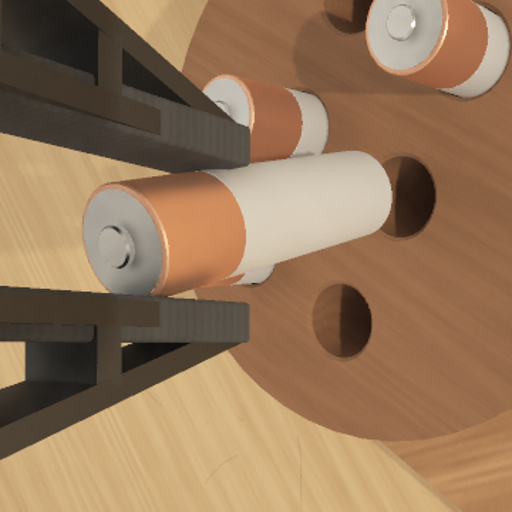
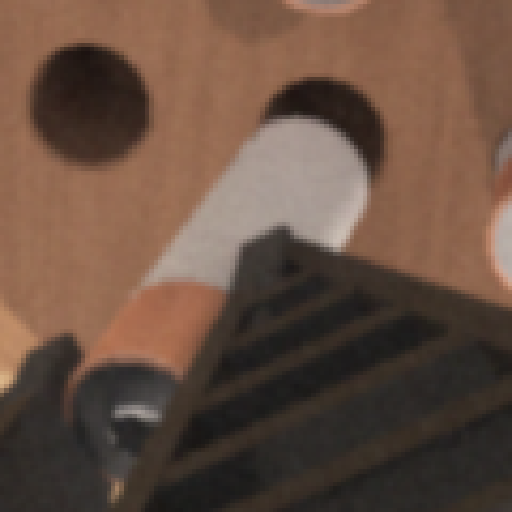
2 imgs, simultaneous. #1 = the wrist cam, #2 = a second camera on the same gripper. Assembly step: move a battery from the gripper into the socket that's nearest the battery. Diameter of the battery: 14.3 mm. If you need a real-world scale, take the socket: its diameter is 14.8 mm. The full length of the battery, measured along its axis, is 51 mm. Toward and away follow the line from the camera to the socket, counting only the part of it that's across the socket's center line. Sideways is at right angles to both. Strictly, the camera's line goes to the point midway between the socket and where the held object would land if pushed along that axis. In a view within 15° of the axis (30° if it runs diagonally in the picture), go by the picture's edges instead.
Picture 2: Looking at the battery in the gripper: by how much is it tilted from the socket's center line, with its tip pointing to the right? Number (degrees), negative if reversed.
5

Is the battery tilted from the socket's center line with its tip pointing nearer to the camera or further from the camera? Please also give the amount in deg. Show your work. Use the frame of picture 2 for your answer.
If it were straight, the battery would be seen about 21° from end-on
It's seen about 30° from end-on
Its rear end leans 30 - 21 = 9° further from the camera, so its tip points nearer to the camera
Answer: Nearer, 9°

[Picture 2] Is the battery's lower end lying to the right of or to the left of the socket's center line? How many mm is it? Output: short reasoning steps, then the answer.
Tip at (303, 178), socket at (320, 140)
Gap along the axis ≈ 13.1 mm
Pushed straight in, it lands at (319, 140)
Its miss has a component of 0.3 px to the left
Scale that way ≈ 8.78 px/mm
Offset = 0.3 / 8.78 = 0.0 mm
Answer: 0.0 mm

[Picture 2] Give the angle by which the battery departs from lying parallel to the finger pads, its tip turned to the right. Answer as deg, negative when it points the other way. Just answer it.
17
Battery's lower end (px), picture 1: (356, 193)
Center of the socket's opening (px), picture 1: (398, 197)
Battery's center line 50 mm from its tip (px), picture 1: (121, 245)
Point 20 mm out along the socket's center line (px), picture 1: (331, 191)
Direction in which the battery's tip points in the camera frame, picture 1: [0.51, -0.28, 0.81]
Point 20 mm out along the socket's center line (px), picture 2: (294, 201)
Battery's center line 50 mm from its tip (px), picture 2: (140, 428)
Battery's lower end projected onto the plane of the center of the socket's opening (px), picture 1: (398, 197)

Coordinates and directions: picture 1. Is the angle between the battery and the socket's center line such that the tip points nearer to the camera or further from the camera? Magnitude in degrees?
Further, 3°

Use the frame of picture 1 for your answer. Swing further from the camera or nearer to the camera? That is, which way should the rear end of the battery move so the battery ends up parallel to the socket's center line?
Further
